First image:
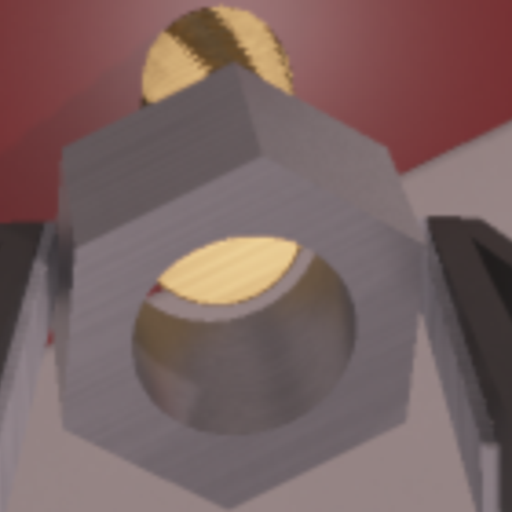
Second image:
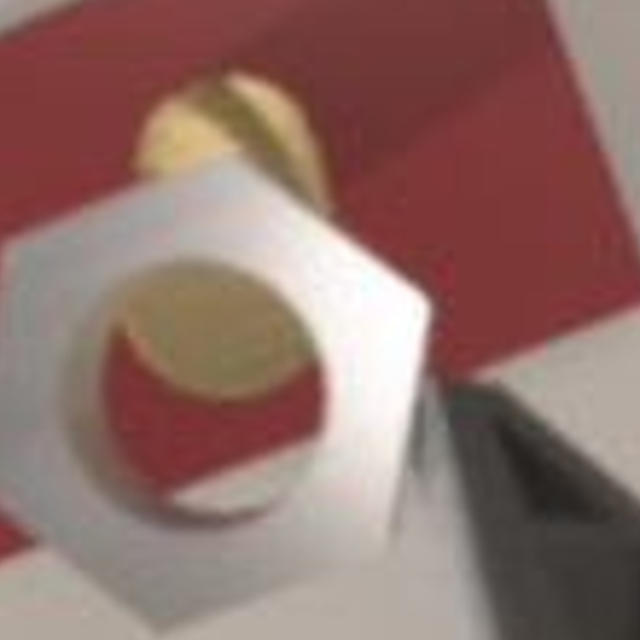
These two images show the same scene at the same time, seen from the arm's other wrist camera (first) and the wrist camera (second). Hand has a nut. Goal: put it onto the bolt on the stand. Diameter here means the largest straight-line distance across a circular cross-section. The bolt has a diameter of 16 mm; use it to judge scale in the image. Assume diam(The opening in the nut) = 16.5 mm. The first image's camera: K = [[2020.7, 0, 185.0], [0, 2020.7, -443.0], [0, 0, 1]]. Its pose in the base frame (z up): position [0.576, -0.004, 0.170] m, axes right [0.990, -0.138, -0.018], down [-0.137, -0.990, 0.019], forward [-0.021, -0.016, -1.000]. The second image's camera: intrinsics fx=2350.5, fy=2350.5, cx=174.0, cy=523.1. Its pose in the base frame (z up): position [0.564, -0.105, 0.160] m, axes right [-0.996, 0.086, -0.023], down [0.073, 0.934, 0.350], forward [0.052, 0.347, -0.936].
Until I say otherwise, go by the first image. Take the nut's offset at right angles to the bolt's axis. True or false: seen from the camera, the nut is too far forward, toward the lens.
True
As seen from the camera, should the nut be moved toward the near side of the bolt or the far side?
far
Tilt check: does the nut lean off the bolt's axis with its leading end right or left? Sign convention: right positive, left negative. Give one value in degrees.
-8.4
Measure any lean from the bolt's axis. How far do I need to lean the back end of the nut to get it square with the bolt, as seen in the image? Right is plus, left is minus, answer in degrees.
-8.4°
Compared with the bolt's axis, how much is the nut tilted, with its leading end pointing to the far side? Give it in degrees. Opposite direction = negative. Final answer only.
-13.9
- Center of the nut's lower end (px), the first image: (218,229)
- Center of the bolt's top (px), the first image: (216,218)
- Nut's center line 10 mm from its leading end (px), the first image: (237,307)
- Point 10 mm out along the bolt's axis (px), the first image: (216,261)
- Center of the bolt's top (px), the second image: (228,292)
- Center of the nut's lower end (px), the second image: (223,386)
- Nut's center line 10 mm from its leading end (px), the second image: (201,393)
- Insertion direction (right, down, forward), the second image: [0.02, -0.35, 0.94]
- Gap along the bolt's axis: 12 mm
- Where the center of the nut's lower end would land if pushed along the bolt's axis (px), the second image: (224,336)
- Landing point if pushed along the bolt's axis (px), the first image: (218,180)
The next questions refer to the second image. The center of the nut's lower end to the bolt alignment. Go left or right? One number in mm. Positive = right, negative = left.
0
